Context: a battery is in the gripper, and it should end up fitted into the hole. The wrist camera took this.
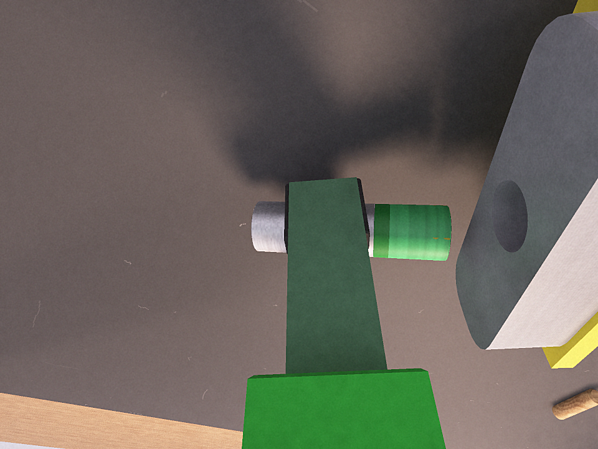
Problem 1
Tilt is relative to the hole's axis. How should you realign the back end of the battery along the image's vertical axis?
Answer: Tilt it down
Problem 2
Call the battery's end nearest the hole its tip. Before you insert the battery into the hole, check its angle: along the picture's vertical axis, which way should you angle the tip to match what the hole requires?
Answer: Up
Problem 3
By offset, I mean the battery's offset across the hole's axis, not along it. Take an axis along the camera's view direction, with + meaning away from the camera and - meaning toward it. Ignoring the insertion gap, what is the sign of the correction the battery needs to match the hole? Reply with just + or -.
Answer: -
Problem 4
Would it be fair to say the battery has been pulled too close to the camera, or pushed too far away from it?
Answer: pushed
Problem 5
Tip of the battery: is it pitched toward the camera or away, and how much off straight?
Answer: Toward, 7.8°
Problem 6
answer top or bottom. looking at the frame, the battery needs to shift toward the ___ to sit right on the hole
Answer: top
